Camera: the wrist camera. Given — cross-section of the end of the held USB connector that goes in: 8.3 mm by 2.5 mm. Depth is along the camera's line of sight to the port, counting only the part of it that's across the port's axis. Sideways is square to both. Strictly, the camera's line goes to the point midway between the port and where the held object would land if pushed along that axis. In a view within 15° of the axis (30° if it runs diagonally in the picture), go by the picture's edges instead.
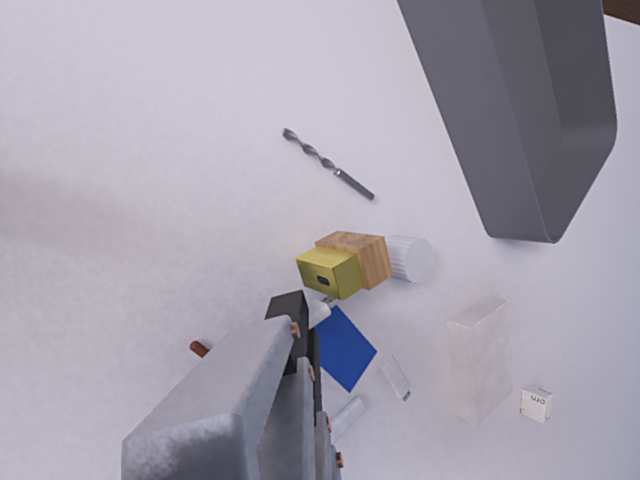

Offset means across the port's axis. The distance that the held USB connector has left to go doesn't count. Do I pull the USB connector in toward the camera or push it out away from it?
Push it out away from the camera, 3 mm.
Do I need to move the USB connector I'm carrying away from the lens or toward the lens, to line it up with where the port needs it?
I need to move it away from the lens.
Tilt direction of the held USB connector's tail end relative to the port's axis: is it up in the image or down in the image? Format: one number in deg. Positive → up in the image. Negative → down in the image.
-2
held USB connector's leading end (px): [334, 298]
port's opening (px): [323, 280]
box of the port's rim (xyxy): [317, 276, 328, 284]
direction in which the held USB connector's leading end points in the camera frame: [0.76, -0.43, 0.49]
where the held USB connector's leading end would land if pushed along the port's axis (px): [336, 297]
